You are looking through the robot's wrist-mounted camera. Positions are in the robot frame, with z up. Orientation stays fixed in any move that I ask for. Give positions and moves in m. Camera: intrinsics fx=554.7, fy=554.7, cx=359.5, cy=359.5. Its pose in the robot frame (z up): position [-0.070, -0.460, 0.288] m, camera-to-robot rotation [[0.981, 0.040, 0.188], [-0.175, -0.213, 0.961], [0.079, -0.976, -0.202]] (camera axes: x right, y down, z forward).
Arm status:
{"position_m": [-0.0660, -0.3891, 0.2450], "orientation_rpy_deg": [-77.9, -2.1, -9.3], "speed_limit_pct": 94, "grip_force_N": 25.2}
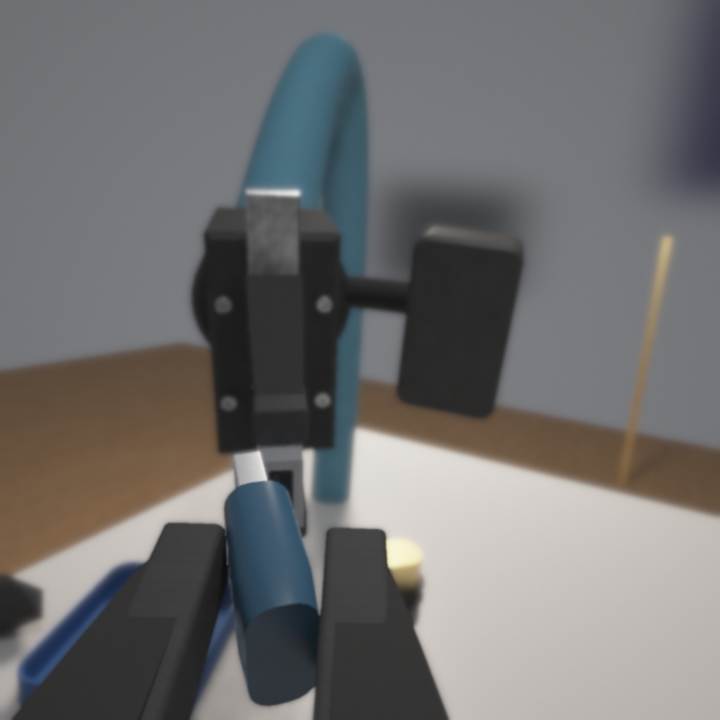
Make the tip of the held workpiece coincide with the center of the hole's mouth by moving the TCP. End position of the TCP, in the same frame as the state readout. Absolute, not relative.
[-0.0593, -0.3723, 0.2344]
